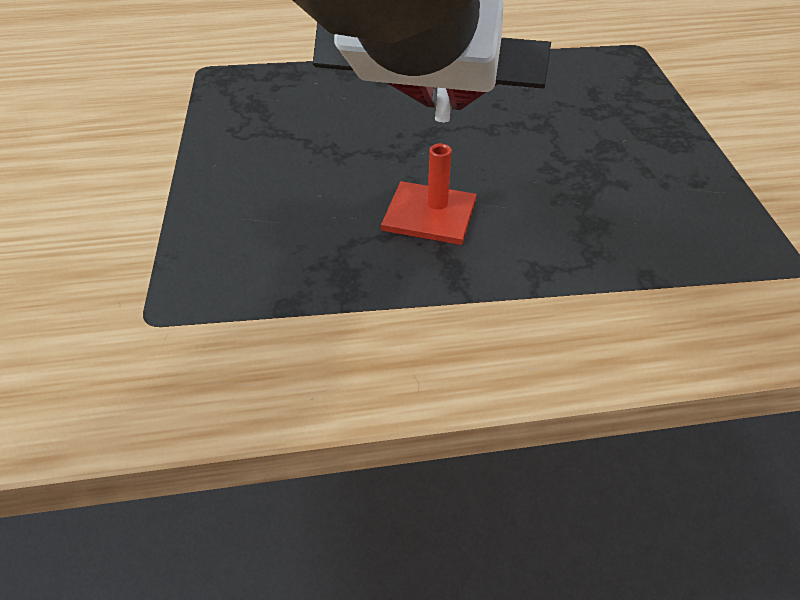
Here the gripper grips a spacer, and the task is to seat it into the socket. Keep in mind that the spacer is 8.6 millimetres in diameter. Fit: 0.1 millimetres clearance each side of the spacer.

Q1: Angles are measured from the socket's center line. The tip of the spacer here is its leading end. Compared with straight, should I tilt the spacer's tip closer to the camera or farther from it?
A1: Farther from the camera.
